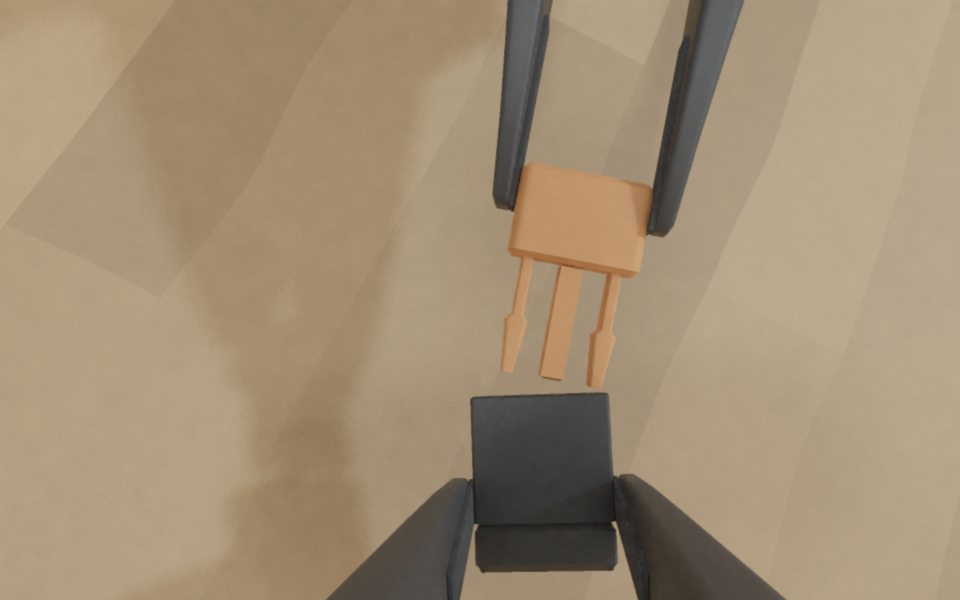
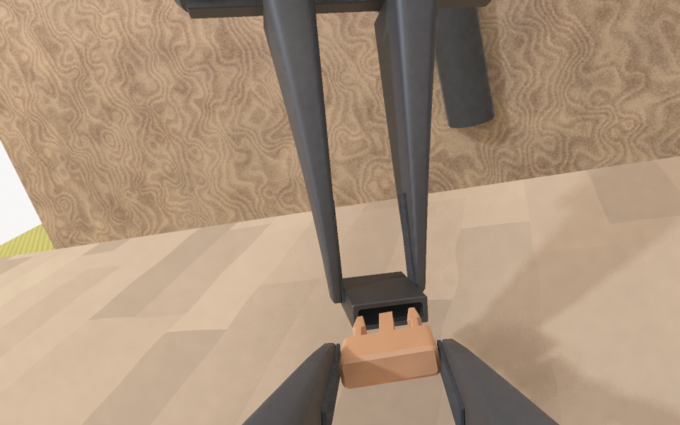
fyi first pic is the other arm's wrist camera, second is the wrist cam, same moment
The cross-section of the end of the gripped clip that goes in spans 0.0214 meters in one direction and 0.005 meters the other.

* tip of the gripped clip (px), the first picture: (549, 378)
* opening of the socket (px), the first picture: (538, 394)
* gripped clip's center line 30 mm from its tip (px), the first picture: (578, 226)
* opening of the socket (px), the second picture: (391, 314)
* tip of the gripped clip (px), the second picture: (386, 319)
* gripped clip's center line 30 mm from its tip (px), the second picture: (388, 353)
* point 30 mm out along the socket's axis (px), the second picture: (419, 352)
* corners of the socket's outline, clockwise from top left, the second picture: (357, 309), (422, 301), (423, 318), (359, 326)
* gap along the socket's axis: 3 mm
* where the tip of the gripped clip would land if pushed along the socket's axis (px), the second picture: (384, 316)
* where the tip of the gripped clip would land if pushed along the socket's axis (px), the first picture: (550, 394)
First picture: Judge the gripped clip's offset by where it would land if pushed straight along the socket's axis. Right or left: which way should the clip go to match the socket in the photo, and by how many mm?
Left, 2 mm
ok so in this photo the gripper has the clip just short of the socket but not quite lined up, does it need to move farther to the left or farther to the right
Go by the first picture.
farther to the left
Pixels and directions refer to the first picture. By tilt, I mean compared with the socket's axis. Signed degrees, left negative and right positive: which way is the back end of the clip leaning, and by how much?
+13°
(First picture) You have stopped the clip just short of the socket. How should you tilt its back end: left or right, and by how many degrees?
Left, 13°
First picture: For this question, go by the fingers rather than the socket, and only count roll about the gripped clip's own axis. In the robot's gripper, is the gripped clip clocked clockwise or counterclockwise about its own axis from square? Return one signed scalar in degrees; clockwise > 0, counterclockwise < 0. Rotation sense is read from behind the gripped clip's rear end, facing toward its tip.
-8
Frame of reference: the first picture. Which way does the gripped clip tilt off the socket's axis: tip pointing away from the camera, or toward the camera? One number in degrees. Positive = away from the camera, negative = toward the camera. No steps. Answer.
5
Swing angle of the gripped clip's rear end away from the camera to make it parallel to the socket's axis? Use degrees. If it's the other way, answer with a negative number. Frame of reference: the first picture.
5
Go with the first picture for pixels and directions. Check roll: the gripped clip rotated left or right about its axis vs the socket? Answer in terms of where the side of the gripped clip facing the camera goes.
right
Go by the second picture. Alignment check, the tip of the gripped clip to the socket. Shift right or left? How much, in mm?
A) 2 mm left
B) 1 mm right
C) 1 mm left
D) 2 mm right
D
